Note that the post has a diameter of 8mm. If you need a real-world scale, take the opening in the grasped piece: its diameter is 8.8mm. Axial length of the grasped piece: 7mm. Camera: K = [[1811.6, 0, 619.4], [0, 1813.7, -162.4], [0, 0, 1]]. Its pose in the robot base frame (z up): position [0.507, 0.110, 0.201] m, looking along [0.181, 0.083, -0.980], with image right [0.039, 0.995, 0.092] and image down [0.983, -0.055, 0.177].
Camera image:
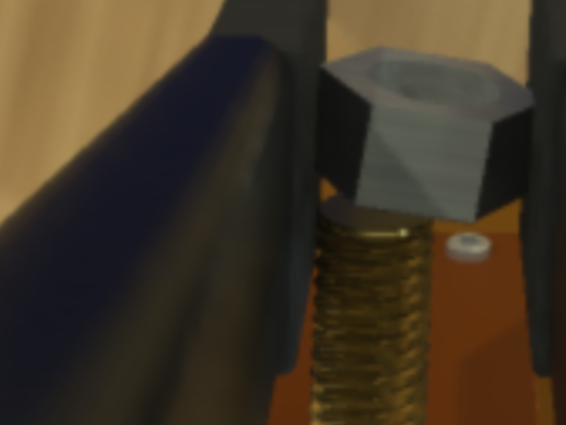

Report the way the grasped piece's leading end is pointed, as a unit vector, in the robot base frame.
[0.97, -0.23, 0.01]

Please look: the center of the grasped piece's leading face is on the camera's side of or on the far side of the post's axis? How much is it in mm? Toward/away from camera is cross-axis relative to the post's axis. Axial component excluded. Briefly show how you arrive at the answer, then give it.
Leading end at (415, 181), post at (376, 207)
Gap along the axis ≈ 2.1 mm
Pushed straight on, it lands at (414, 212)
Its miss has a component of 4.6 px towards the camera
Scale that way ≈ 5.78 px/mm
Offset = 4.6 / 5.78 = 0.8 mm
Final answer: 0.8 mm to the camera's side

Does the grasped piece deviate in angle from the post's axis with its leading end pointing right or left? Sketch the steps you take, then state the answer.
Leading end at (415, 181)
10 mm back along its center line: (442, 35)
If it were straight, that would be at (421, 33)
The difference has a component of 20.7 px right
At about 15.61 px/mm, that's 20.7 / 15.61 = 1.3 mm
Its rear end leans asin(1.3 / 10) = 7° that way, so its leading end points left
Final answer: left

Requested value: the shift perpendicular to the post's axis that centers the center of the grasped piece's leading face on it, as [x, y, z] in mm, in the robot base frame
[-0.2, -2.5, -0.8]

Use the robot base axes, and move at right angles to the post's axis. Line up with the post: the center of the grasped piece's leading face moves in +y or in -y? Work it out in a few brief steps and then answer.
Move right ≈ -2.5 mm, along [0.10, 1.00, -0.01]
Move away from the camera ≈ 0.8 mm, along [0.00, -0.01, -1.00]
y: -2.5 × 1.0 + 0.8 × -0.01 = -2.5 mm
Final answer: -y

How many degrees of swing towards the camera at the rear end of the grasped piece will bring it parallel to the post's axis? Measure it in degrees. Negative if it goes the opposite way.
0
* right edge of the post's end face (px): (434, 208)
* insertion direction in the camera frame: [-0.06, 0.98, 0.17]
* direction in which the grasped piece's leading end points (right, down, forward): [-0.19, 0.97, 0.15]
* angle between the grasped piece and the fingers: 91 degrees
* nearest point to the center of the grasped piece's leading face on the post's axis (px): (377, 176)
